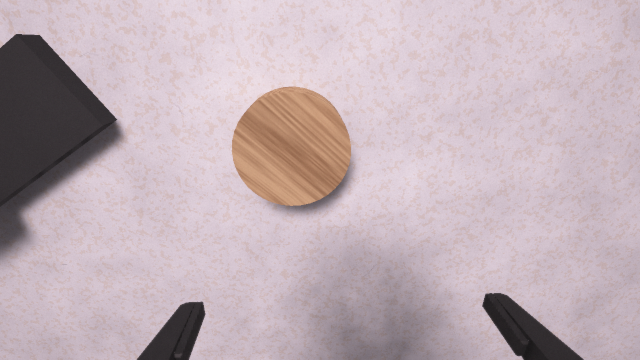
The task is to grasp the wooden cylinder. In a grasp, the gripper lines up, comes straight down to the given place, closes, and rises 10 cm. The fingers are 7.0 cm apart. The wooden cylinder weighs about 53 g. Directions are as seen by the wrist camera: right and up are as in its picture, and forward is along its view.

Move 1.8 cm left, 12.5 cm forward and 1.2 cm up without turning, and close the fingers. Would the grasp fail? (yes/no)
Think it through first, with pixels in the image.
Open fingertips: (248, 210) and (356, 208)
Their height above the table: 1.6 cm
Way in: clear.
Between the pads: nothing. They close 0.5 cm to the side of it.
Answer: yes

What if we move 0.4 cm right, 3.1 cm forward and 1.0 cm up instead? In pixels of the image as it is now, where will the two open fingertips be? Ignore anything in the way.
(248, 241) and (447, 236)

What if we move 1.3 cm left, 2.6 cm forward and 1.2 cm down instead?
(192, 312) and (403, 305)

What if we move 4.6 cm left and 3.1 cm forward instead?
(105, 271) and (308, 266)
